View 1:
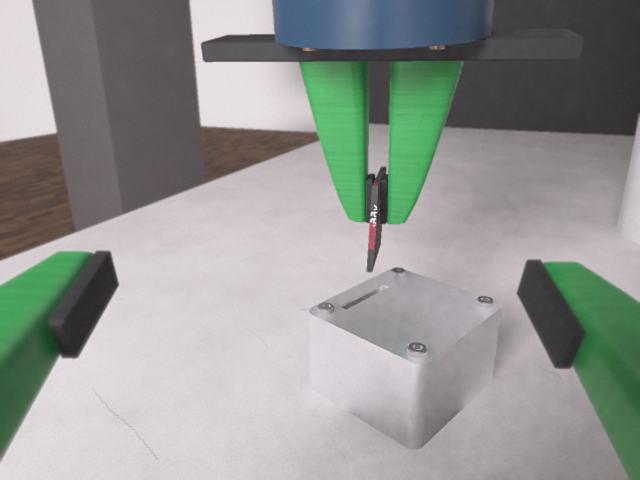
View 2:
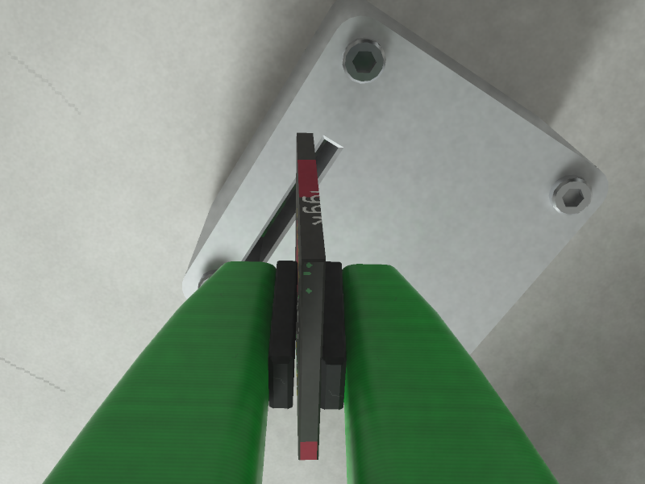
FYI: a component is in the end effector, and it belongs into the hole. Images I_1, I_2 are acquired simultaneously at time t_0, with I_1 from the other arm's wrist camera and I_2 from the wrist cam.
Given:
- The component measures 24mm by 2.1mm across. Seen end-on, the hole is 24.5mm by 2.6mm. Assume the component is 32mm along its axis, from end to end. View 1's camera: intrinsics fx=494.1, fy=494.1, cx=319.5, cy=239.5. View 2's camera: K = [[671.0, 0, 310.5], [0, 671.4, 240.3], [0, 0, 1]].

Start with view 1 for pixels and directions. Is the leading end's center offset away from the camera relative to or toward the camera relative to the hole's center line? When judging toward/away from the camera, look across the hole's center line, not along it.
away
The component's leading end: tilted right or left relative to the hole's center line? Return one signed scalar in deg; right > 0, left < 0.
-2
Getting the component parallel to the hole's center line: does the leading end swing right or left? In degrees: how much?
right, 2°
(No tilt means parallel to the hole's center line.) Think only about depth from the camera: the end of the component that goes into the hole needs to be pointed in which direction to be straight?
Toward the camera
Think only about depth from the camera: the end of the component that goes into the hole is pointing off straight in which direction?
Away from the camera
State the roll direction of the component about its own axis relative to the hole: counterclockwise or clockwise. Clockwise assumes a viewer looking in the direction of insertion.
counterclockwise
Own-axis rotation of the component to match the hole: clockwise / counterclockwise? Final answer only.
clockwise
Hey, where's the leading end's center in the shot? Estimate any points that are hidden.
(373, 257)
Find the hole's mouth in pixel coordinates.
(365, 296)
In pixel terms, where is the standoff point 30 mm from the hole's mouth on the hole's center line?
(367, 220)
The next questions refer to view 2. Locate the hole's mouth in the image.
(289, 208)
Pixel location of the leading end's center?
(303, 216)
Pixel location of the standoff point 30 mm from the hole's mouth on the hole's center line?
(280, 305)
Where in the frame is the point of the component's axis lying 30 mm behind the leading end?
(310, 356)
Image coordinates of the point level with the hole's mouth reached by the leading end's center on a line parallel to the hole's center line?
(304, 181)
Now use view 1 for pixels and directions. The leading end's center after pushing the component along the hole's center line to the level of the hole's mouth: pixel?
(372, 291)
